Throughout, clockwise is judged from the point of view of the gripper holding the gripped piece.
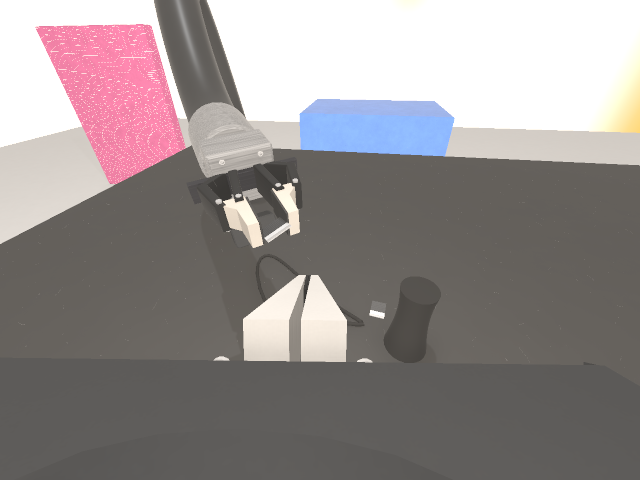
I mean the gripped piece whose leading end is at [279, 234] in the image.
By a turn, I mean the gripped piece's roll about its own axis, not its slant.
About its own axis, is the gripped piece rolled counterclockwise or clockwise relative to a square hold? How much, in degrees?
clockwise, 18°
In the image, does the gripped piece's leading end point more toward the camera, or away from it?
toward
